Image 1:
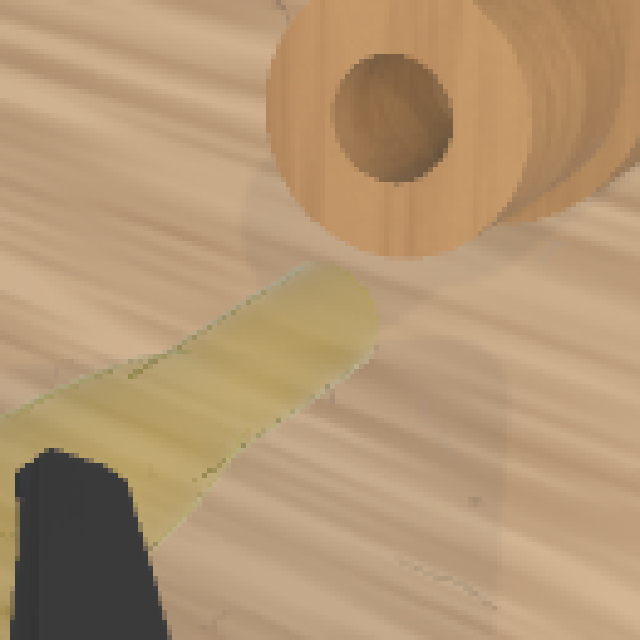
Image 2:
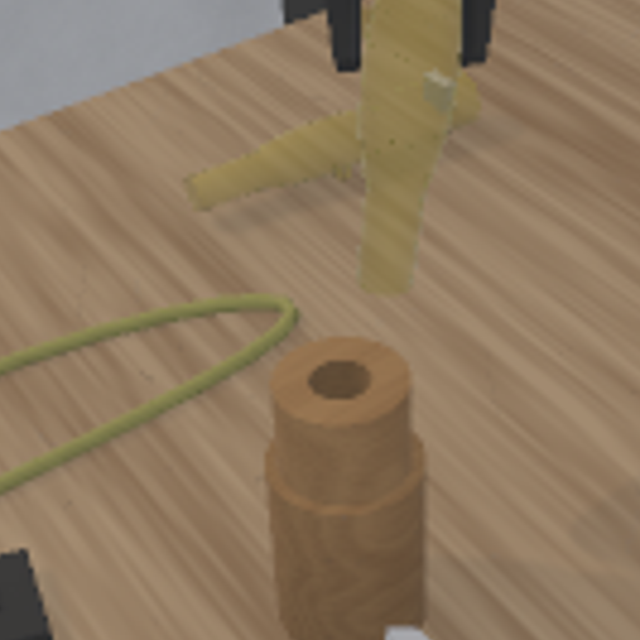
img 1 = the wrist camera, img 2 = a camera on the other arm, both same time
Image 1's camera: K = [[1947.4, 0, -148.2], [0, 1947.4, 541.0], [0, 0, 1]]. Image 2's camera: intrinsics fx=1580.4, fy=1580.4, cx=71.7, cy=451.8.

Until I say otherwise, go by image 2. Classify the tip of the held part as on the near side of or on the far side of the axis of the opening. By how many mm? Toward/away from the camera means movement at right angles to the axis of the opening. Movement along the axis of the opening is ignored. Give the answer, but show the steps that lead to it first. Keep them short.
Image 2: leading end at [384, 280], opening at [340, 379]
Image 1: leading end at [330, 315], opening at [391, 119]
Let g be the gap along the axis, d the offset away from image 2's camera, and s the offset to the right in image 2
s ≈ 6.8 mm
In image 2 it looks 13.9 mm out along the axis: 0.77 g + 0.63 d - 0.01 s = 13.9
In image 1 it looks 10.1 mm across the axis (down is positive): 0.95 d + 0.31 s = 10.1
Solving: g = 11.3 mm, d = 8.4 mm
Final answer: Far side, 8.4 mm
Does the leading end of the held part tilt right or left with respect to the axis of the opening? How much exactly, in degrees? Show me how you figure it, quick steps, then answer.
Leading end at [384, 280]
30 mm back along its center line: [407, 95]
If it were straight, that would be at [379, 95]
The difference has a component of 27.3 px right
At about 7.75 px/mm, that's 27.3 / 7.75 = 3.5 mm
Its tail end leans asin(3.5 / 30) = 7° that way, so its leading end points left
Final answer: Left, 7°
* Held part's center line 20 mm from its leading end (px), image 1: [150, 436]
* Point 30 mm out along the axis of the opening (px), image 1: [153, 241]
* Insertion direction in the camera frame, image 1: [0.66, -0.39, 0.64]
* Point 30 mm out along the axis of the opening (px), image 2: [331, 206]
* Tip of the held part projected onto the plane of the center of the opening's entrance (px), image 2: [386, 342]
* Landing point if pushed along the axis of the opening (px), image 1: [408, 267]
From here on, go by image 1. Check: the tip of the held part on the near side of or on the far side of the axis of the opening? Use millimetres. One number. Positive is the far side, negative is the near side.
4.6
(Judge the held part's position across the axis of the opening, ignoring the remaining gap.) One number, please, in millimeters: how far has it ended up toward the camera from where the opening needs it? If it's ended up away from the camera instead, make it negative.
-4.6 mm
